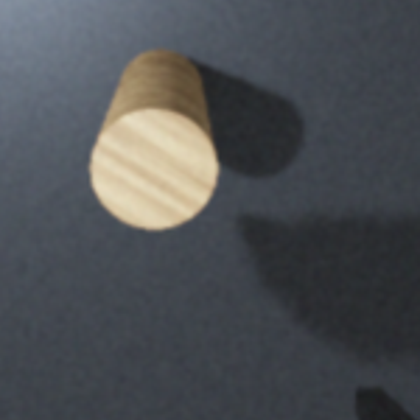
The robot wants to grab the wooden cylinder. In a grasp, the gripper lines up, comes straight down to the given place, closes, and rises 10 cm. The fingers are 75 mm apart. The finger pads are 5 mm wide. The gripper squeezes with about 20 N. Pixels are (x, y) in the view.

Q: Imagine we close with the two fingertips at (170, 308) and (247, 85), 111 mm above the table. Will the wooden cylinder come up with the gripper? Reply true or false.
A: false
